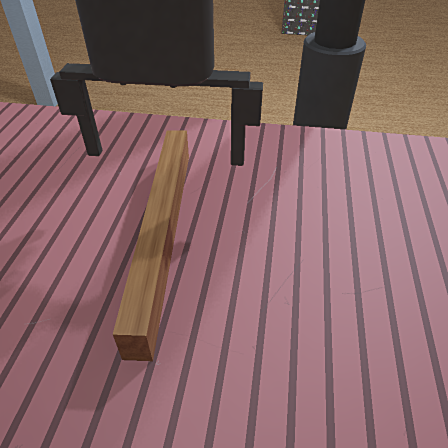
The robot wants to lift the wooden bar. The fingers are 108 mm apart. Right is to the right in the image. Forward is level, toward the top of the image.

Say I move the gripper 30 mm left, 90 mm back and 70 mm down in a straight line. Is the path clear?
No
